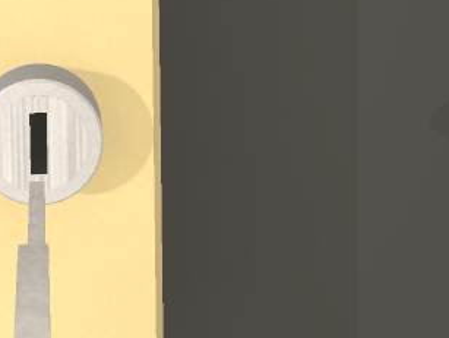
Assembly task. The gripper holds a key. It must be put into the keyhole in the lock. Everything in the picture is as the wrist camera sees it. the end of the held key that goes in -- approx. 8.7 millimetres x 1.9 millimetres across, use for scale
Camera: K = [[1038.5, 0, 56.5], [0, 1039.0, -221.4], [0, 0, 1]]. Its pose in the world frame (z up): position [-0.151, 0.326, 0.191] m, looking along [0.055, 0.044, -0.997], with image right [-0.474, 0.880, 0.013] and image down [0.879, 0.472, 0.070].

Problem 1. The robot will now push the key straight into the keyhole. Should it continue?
Yes. It's lined up and straight, so push it straight in.
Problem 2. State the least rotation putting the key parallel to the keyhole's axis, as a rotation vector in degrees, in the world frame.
[0, 0, 0]
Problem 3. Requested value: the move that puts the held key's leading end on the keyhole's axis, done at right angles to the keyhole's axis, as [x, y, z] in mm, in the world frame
[-0.1, 0.0, 0.0]
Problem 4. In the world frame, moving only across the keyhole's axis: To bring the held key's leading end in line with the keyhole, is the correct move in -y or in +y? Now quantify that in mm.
0.0 mm
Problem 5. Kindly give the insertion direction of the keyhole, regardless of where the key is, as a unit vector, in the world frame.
[0.00, 0.00, -1.00]
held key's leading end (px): (37, 203)
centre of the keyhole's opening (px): (38, 143)
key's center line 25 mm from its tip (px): (36, 315)
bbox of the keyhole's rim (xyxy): [29, 112, 47, 174]
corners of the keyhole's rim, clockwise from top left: (29, 113), (46, 112), (47, 174), (30, 174)
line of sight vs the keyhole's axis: 23 deg
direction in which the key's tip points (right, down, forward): [-0.01, -0.07, 1.00]
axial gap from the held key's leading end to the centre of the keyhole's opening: 18.5 mm
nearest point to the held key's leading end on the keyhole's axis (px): (37, 203)
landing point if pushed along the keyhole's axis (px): (38, 143)
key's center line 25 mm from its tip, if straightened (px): (36, 315)
